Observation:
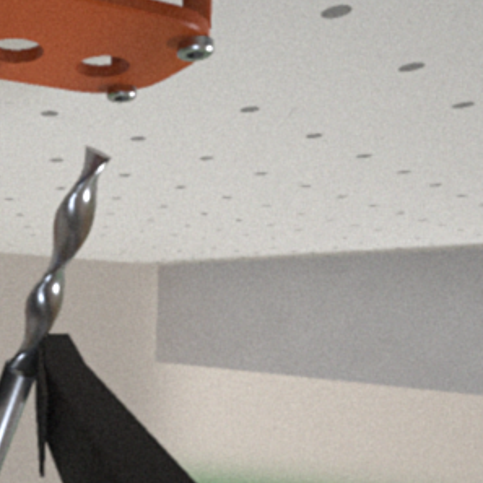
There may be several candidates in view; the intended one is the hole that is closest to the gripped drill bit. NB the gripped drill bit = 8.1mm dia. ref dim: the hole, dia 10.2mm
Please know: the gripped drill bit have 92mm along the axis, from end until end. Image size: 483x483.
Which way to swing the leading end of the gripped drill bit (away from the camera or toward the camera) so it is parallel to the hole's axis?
Away
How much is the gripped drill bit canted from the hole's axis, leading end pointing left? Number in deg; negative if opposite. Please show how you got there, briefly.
Leading end at (98, 152)
50 mm back along its center line: (22, 362)
If it were straight, that would be at (92, 405)
The difference has a component of 75.7 px left
At about 4.56 px/mm, that's 75.7 / 4.56 = 16.6 mm
Its rear end leans asin(16.6 / 50) = 19° that way, so its leading end points right
Answer: -19
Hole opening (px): (102, 67)
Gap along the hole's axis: 15.2 mm
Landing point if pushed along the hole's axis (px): (99, 71)
